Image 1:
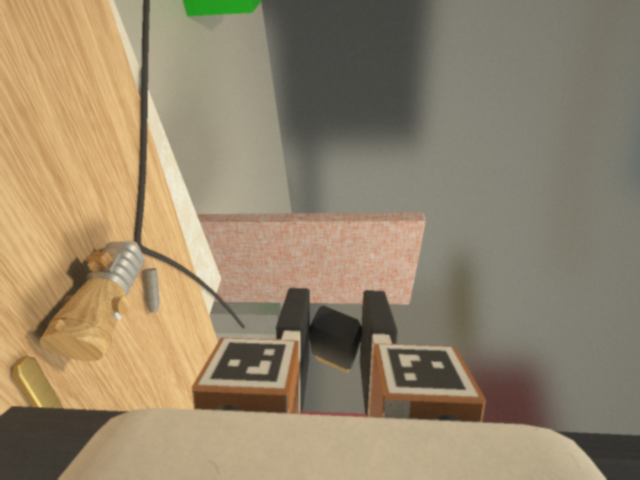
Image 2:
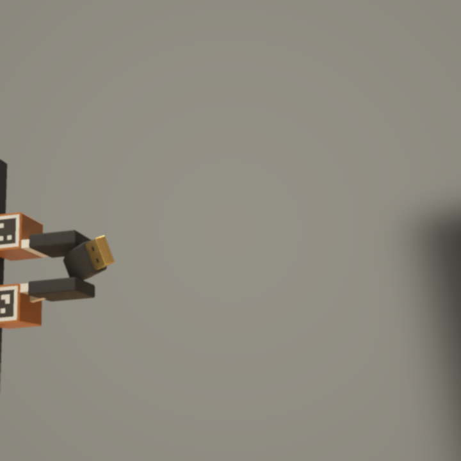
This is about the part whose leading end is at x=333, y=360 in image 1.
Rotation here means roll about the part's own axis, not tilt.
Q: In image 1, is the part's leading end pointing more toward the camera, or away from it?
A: Away
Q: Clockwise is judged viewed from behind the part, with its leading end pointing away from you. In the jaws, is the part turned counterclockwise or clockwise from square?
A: Clockwise
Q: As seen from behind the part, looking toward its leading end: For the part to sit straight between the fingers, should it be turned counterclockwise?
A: Yes
